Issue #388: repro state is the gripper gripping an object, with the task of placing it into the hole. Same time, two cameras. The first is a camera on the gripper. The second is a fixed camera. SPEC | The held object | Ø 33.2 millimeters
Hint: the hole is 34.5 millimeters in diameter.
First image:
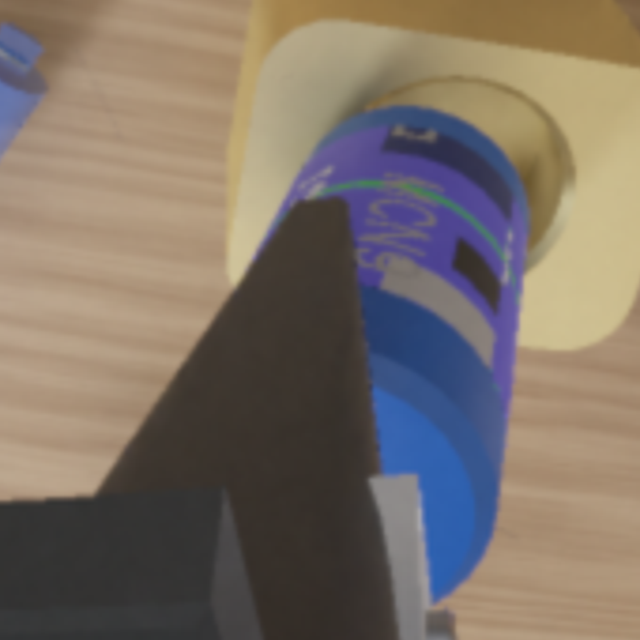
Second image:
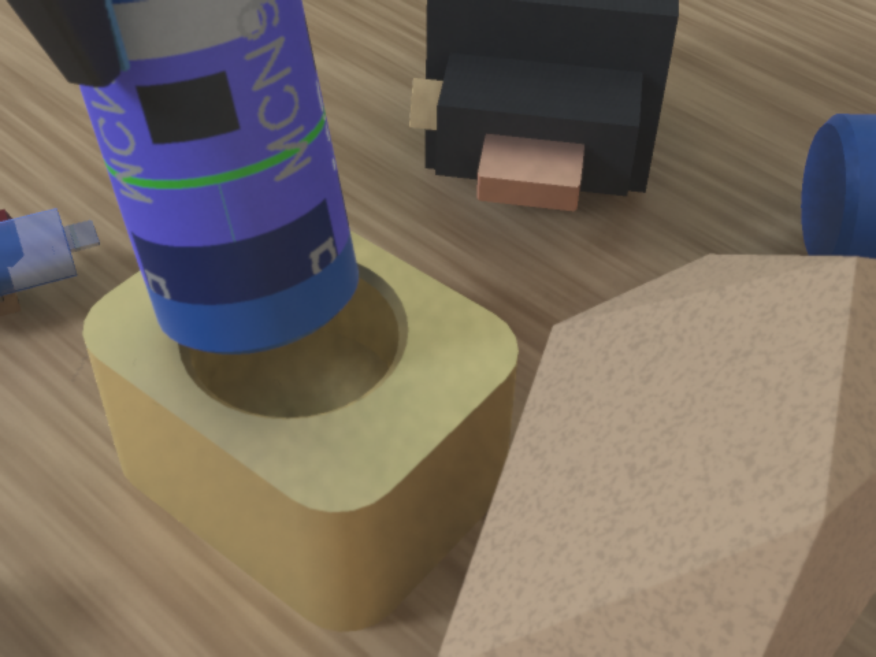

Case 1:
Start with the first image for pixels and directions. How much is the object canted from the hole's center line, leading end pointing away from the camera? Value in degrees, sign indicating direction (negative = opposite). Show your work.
Leading end at (411, 212)
30 mm back along its center line: (381, 310)
If it were straight, that would be at (440, 335)
The difference has a component of 34.7 px closer to the camera
At about 6.75 px/mm, that's 34.7 / 6.75 = 5.1 mm
Its tail end leans asin(5.1 / 30) = 10° that way, so its leading end points farther from the camera
Answer: +10
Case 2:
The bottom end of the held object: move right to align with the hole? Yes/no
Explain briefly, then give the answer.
Leading end at (411, 212), hole at (448, 195)
Gap along the axis ≈ 4.0 mm
Pushed straight in, it lands at (408, 198)
Its miss has a component of 40.2 px left
Scale that way ≈ 6.98 px/mm
Offset = 40.2 / 6.98 = 5.8 mm
Answer: yes
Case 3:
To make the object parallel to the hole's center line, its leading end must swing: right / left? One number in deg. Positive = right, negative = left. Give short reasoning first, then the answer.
Leading end at (411, 212)
30 mm back along its center line: (381, 310)
If it were straight, that would be at (440, 335)
The difference has a component of 50.5 px left
At about 8.27 px/mm, that's 50.5 / 8.27 = 6.1 mm
Its tail end leans asin(6.1 / 30) = 12° that way, so its leading end points right
Answer: -12
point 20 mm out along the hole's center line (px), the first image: (470, 269)
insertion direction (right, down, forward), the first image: [-0.10, -0.58, 0.81]
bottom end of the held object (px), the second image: (260, 301)
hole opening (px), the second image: (293, 330)
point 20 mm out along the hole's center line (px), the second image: (284, 240)
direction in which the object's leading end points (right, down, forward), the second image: [0.14, 0.81, 0.57]
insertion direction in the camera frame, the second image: [-0.02, 0.68, 0.74]
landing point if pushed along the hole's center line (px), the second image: (262, 318)
